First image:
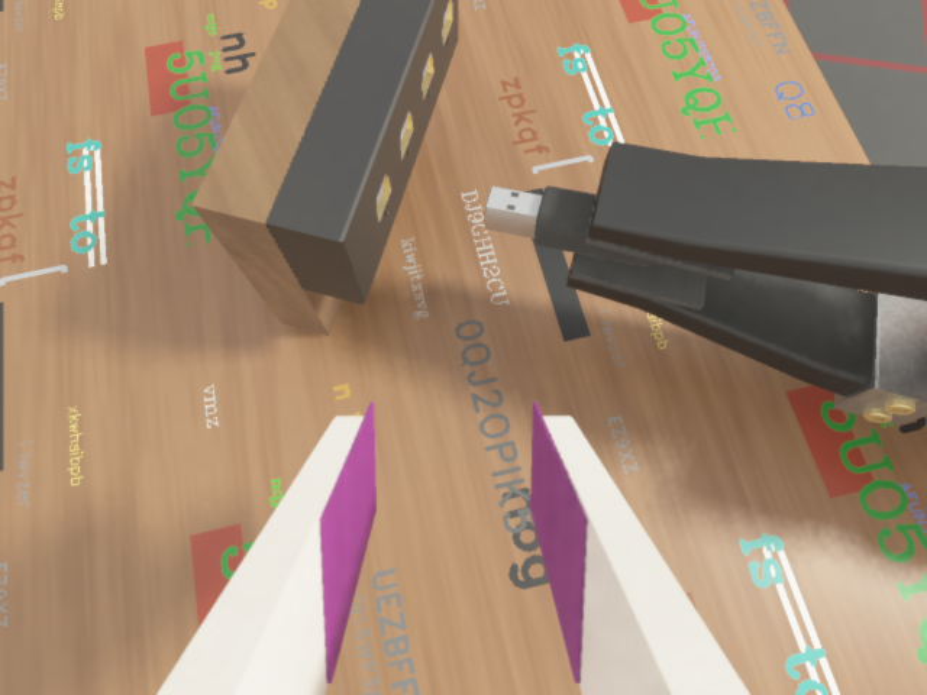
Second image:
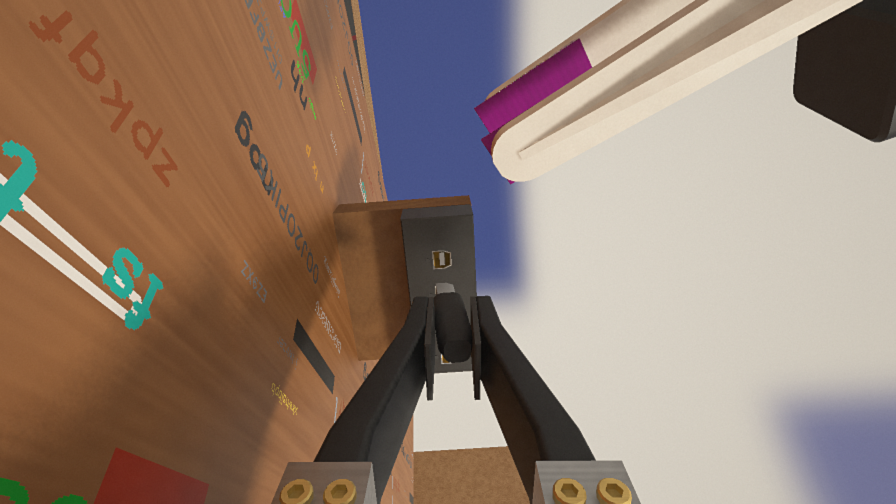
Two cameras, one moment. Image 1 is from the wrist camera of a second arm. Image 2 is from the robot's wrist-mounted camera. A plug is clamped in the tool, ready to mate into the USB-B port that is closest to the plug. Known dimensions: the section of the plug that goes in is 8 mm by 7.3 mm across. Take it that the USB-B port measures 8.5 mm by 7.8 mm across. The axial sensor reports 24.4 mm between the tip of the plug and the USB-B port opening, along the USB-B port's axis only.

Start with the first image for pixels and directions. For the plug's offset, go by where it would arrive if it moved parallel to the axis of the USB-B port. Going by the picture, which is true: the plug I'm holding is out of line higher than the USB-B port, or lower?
higher
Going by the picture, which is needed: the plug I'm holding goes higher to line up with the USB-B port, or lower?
lower
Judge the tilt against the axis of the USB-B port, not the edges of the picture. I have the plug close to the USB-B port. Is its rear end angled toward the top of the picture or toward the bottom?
Top
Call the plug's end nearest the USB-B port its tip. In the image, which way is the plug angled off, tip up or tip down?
Tip down
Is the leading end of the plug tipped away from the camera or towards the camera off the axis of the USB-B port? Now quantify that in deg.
away, 4°
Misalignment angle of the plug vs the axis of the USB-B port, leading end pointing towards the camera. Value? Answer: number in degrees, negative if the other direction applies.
-4
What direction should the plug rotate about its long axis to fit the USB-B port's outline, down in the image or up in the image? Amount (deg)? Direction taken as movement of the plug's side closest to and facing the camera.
down, 3°
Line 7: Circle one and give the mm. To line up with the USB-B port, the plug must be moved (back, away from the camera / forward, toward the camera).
Forward, toward the camera, 1.4 mm
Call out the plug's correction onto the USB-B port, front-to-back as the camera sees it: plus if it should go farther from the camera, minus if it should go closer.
-1.4 mm
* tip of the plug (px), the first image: (488, 205)
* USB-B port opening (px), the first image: (383, 196)
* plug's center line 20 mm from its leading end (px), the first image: (574, 222)
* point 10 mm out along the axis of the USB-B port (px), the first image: (424, 206)
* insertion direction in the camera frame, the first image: [-0.96, -0.25, 0.10]
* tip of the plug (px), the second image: (444, 291)
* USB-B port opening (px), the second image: (442, 259)
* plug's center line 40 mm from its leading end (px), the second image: (456, 346)
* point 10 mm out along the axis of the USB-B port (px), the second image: (442, 268)
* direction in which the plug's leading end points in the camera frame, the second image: [-0.10, -0.39, 0.92]
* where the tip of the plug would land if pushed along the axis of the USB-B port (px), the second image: (443, 266)
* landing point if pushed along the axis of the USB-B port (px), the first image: (387, 181)
